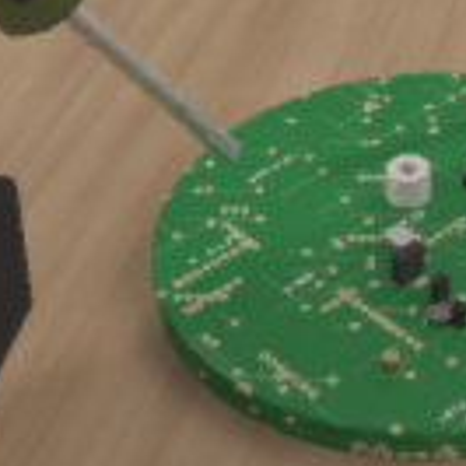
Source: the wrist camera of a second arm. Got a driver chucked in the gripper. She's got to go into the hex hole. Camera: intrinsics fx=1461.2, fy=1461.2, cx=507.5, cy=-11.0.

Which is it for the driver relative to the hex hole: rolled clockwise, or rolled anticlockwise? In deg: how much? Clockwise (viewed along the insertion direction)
Unclear from this view: probably between 41 deg clockwise and 16 deg anticlockwise. A closer look or another angle would help.
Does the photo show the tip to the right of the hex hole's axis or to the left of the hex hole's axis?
Left
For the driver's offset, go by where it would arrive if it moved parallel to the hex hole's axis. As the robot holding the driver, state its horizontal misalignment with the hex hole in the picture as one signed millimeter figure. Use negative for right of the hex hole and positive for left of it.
+37.3 mm
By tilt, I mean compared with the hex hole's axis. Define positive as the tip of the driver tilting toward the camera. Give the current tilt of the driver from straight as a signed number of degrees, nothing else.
-12
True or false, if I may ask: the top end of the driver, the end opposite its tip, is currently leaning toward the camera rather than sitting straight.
True
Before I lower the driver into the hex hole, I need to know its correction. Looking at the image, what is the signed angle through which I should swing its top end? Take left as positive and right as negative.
-32°
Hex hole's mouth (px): [408, 168]
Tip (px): [233, 154]
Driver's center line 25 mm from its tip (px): [158, 89]
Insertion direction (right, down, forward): [-0.02, 0.87, 0.49]
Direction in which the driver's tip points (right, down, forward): [0.49, 0.61, 0.63]
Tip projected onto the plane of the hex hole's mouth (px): [234, 171]
